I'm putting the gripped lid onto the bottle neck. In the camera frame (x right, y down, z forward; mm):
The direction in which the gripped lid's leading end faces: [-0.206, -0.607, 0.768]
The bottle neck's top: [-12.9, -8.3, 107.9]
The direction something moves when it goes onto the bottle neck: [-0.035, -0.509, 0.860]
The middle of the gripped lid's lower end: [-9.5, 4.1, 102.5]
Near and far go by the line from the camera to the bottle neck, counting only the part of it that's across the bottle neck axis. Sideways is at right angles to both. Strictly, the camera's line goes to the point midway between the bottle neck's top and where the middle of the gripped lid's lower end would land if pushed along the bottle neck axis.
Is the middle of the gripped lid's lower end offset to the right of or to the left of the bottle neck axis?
right

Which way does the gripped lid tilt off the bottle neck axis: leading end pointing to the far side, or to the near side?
near side

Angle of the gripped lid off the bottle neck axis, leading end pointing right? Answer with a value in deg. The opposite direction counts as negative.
-11

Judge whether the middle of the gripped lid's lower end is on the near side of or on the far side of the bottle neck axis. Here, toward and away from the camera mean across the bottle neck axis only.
far side
